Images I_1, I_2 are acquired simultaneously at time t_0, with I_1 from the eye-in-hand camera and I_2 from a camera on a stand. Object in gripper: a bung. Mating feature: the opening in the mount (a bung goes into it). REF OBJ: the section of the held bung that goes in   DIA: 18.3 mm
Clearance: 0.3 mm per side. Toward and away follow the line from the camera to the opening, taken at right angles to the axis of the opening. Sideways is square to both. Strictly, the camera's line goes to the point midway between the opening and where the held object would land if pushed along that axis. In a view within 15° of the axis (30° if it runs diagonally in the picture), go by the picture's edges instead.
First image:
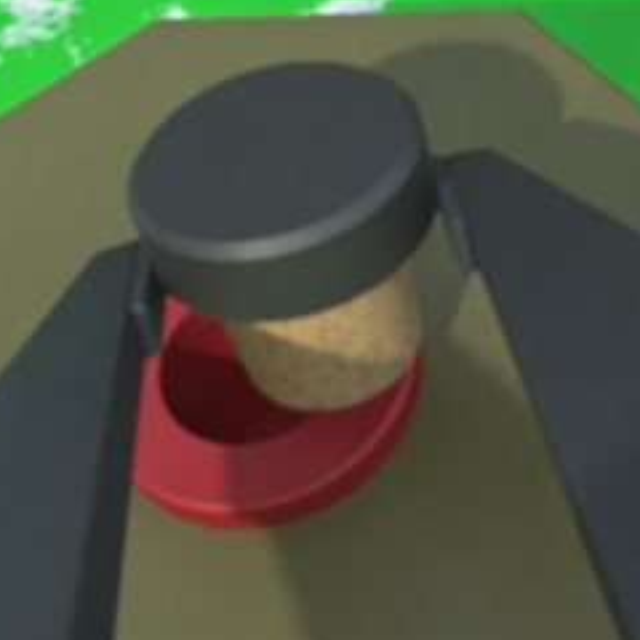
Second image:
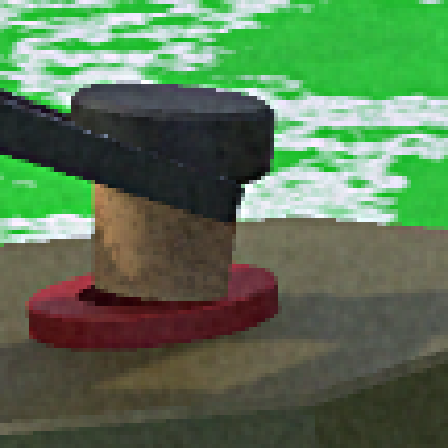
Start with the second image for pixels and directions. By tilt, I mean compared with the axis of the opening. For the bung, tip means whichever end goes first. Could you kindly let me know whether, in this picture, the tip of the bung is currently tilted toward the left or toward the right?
The tip is tilted toward the left.
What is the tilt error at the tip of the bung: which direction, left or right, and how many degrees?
Left, 10°
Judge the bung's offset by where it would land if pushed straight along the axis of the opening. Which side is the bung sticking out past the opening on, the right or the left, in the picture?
right
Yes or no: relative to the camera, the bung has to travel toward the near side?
No
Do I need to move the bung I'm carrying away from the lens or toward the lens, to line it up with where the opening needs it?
I need to move it away from the lens.
